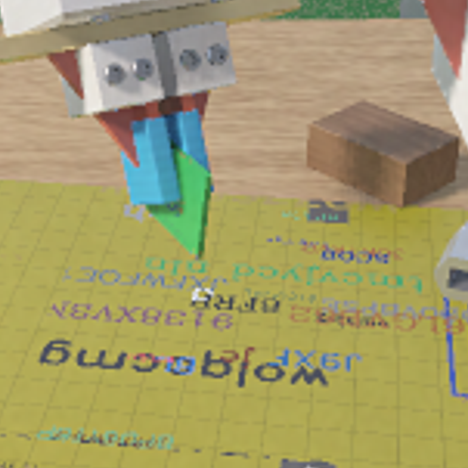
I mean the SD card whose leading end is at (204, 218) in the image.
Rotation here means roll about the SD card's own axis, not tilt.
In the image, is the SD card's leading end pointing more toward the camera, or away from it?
Toward
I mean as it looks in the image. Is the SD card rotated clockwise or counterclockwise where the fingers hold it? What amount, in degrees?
6° clockwise
